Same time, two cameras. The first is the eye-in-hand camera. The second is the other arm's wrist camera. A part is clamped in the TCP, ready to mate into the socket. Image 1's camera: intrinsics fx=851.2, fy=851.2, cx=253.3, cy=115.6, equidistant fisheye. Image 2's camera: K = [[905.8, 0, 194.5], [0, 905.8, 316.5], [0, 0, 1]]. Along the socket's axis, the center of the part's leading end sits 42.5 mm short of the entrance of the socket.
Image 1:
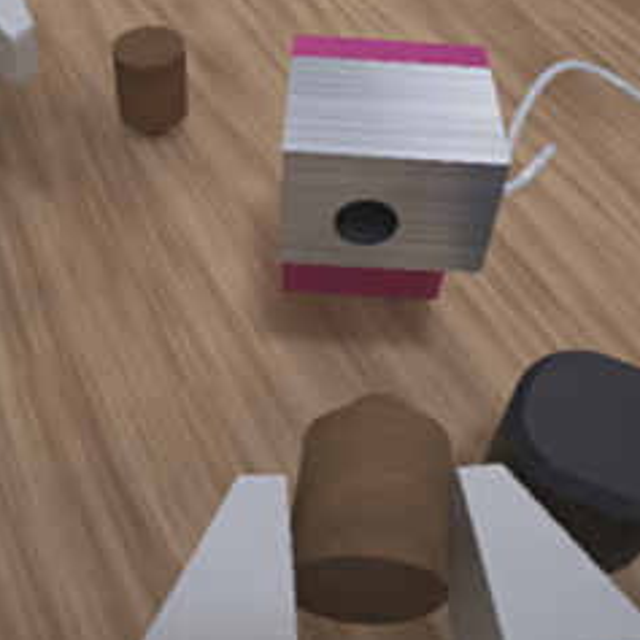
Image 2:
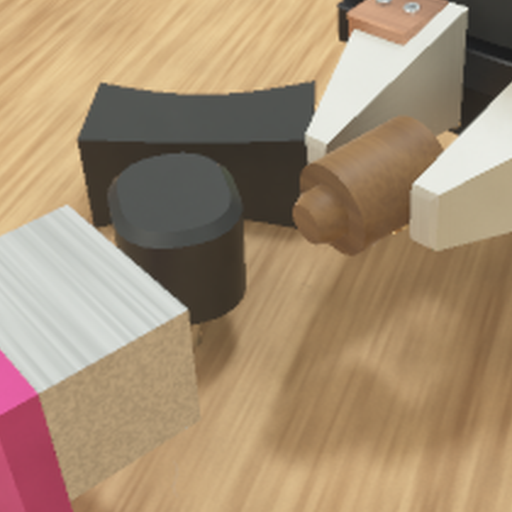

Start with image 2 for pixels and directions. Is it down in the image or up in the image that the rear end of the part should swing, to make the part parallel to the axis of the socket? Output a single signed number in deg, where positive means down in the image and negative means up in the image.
1

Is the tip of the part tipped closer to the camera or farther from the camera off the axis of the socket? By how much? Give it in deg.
Farther, 6°

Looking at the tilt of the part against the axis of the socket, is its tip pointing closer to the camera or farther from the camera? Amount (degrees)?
Farther, 6°

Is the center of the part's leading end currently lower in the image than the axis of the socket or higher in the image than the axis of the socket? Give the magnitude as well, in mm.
Higher, 2.8 mm

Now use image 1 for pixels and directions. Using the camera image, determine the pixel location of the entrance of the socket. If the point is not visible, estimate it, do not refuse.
(366, 223)

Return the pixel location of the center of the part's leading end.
(379, 411)

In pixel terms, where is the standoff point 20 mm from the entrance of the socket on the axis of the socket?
(366, 306)

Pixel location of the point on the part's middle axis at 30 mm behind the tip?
(364, 588)

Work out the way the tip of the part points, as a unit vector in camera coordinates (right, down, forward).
[0.15, -0.54, 0.83]

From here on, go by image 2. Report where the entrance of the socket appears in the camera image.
(146, 329)

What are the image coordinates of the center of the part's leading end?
(306, 224)

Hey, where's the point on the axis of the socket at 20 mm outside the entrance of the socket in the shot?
(227, 283)

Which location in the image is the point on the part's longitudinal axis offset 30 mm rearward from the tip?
(414, 162)

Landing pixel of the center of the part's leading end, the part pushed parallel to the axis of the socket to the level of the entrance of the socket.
(139, 316)

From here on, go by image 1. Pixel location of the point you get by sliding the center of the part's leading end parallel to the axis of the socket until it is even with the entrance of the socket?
(376, 215)

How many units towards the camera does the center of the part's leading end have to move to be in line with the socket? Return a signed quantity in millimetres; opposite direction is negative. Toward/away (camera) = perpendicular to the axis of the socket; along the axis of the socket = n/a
-2.0

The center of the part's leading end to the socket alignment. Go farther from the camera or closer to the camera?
Farther
